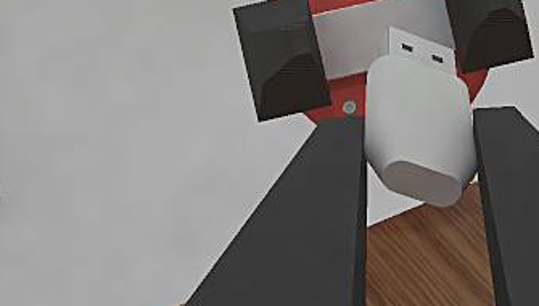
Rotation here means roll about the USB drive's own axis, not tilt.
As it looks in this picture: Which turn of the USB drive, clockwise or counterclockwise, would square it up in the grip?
Counterclockwise
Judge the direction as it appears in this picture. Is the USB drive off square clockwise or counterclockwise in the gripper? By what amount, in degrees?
Clockwise, 26°
